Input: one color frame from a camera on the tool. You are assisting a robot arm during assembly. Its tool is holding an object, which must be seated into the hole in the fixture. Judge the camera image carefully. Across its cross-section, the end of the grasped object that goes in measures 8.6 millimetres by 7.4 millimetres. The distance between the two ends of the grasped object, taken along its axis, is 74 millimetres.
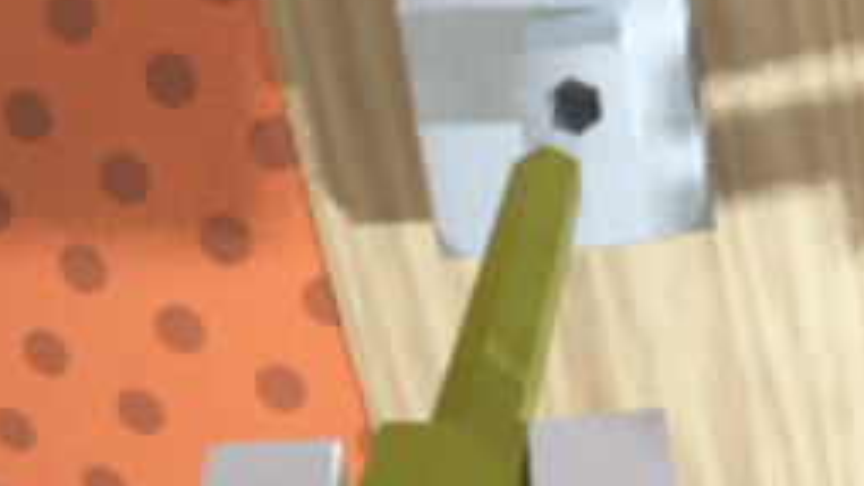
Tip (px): (548, 176)
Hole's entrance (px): (573, 106)
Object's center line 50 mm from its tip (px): (471, 463)
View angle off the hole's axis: 16°
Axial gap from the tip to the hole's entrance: 35.7 mm
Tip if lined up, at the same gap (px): (551, 193)
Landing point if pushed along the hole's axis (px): (571, 93)

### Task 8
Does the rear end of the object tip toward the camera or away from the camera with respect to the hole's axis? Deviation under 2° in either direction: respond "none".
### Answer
Away

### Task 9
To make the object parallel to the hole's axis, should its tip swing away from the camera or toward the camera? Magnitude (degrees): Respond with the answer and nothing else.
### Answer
Away, 10°

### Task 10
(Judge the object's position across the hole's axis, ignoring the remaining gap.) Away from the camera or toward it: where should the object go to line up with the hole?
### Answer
Away from it

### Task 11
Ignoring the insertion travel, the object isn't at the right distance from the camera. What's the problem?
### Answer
It's too close to the camera.

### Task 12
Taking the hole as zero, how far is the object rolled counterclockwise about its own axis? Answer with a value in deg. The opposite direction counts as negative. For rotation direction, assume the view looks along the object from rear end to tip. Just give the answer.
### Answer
-3
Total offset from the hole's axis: 2.0 mm
